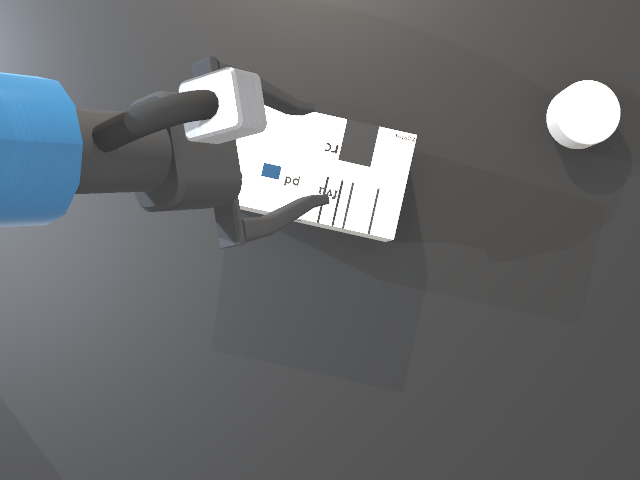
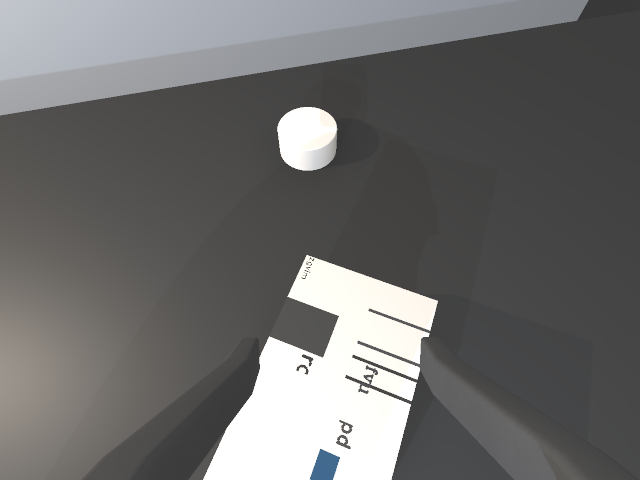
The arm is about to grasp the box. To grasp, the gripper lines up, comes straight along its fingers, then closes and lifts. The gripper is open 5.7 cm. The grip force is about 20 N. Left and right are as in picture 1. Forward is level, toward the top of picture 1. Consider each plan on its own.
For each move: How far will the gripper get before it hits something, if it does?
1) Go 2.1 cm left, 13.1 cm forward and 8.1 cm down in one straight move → All the way
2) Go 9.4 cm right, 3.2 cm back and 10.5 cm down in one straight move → About 11.5 cm
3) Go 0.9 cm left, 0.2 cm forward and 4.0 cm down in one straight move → All the way
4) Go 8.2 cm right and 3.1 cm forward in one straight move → All the way
